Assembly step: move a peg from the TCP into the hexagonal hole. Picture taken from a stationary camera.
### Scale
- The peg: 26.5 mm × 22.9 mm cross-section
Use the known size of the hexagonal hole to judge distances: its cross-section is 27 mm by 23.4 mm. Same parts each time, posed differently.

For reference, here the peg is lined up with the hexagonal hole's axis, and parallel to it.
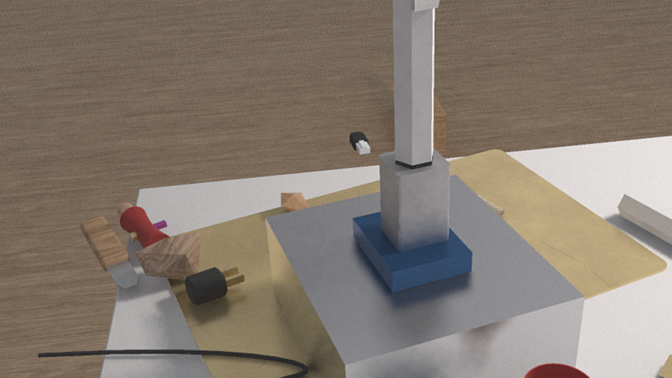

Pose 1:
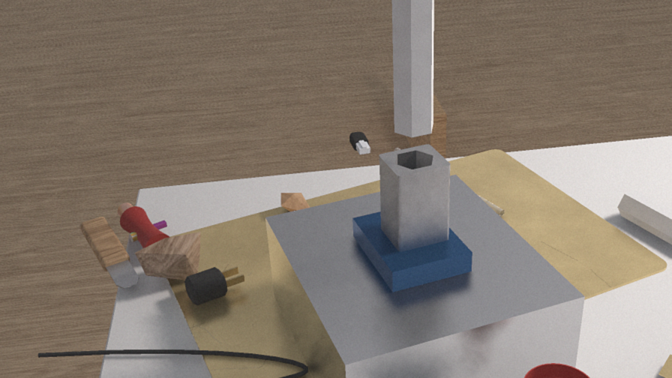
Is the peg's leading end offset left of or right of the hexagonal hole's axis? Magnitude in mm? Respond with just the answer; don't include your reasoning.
0.2 mm left
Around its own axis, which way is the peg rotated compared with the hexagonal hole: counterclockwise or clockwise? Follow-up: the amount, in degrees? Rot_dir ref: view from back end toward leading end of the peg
0.0°
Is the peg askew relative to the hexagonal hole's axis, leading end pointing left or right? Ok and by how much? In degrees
0.2° right
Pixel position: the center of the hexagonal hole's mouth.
[414, 159]

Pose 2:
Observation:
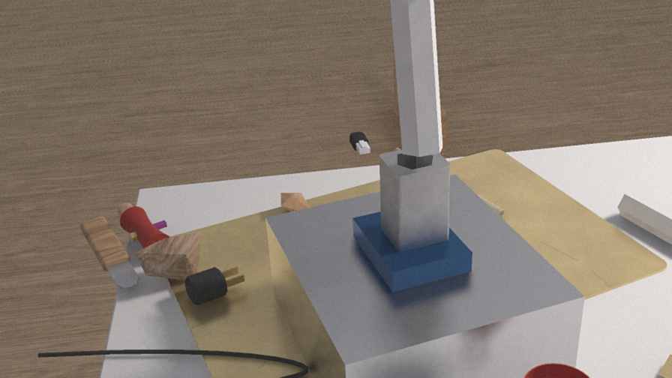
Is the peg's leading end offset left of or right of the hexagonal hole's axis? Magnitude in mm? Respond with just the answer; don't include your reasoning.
5.3 mm right
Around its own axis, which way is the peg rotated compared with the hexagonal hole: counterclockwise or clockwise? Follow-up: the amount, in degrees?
3.8° clockwise
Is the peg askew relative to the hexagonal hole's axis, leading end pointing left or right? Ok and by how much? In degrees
4.0° right
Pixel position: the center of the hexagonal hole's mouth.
[414, 159]

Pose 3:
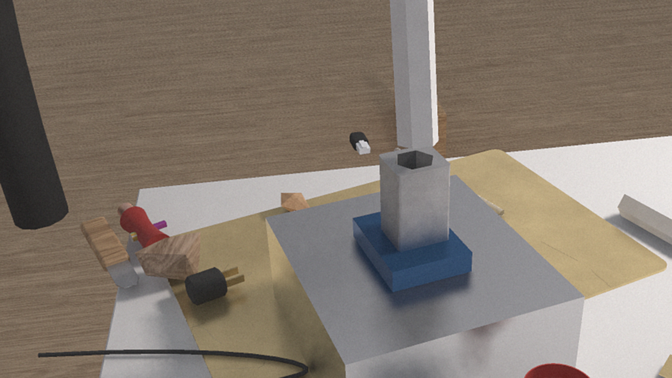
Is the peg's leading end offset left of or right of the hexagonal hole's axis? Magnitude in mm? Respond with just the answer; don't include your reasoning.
2.4 mm right
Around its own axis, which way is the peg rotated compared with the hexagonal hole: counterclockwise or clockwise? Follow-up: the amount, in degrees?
9.5° clockwise
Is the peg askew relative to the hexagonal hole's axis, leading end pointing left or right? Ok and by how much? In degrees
2.5° right
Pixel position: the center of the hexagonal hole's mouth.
[414, 159]

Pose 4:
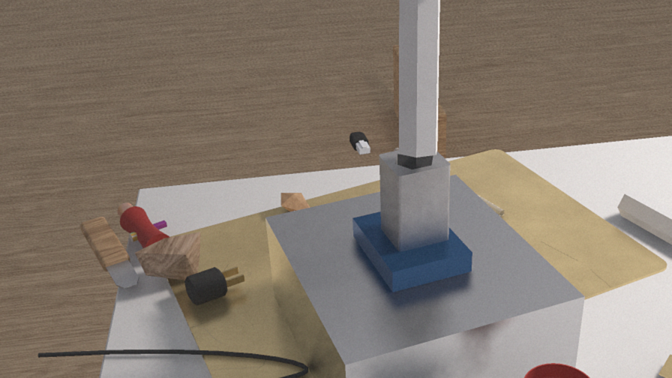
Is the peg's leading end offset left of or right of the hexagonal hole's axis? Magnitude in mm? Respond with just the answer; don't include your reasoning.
2.6 mm right
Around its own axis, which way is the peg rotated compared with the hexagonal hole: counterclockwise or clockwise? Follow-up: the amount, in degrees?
0.0°
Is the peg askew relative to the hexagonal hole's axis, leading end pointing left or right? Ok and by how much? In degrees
0.5° left
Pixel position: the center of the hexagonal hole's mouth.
[414, 159]
